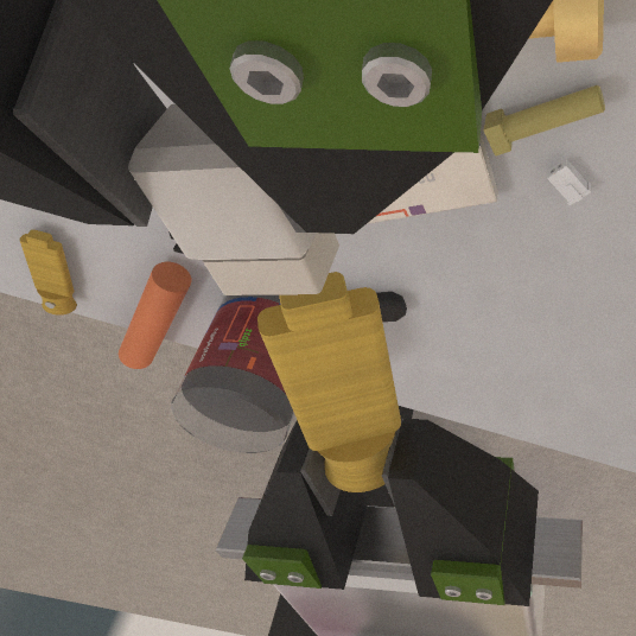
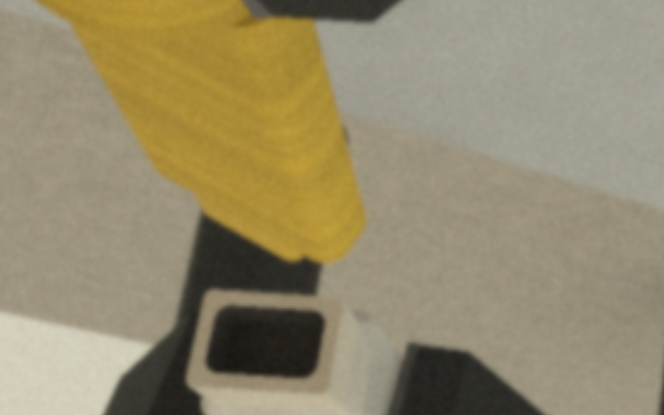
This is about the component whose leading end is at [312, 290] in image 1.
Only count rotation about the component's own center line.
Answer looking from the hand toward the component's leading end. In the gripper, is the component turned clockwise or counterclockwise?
clockwise
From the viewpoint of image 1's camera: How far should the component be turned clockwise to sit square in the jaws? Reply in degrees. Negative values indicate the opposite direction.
24
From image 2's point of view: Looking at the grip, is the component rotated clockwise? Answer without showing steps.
yes
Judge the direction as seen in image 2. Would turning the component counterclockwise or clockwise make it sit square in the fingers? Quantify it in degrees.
24 degrees counterclockwise
